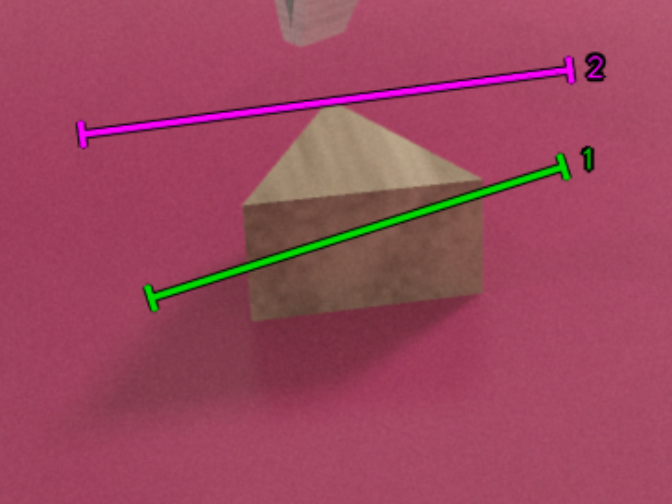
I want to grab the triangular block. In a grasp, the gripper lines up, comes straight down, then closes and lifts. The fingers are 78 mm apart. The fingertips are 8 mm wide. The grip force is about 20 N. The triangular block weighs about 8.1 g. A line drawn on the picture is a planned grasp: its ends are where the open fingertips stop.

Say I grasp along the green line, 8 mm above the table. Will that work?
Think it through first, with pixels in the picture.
Open fingertips: (151, 298) and (563, 166)
Way in: clear.
The fingers overlap it by 13 mm from their tips.
Width at the pads: 34 mm
Once gripped, the pads press on it about 5° from head-on.
Weight: about 8.1 g
Center of mass: (354, 216), 6 mm horizontally from the middle of where it's gripped
The pads can hold that.
Answer: Yes
